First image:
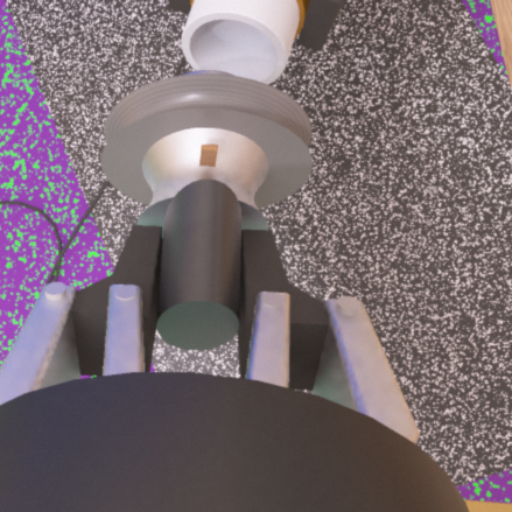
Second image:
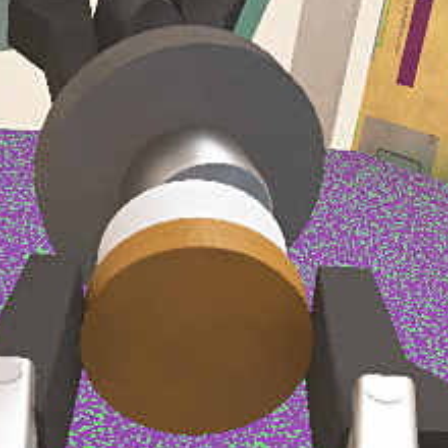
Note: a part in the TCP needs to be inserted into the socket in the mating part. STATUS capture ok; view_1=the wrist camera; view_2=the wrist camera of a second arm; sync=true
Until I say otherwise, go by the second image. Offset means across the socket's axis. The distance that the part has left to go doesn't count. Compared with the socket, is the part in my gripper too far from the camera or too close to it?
It's too far from the camera.

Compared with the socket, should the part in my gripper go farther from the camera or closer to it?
It should go closer to the camera.

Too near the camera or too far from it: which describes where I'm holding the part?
Too far from it.

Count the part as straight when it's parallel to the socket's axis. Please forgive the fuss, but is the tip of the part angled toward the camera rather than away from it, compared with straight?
No

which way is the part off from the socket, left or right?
right

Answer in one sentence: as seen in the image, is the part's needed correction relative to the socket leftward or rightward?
Its needed correction is leftward.

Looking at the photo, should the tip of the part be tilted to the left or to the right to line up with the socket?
To the left.

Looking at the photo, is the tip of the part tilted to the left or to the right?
To the right.
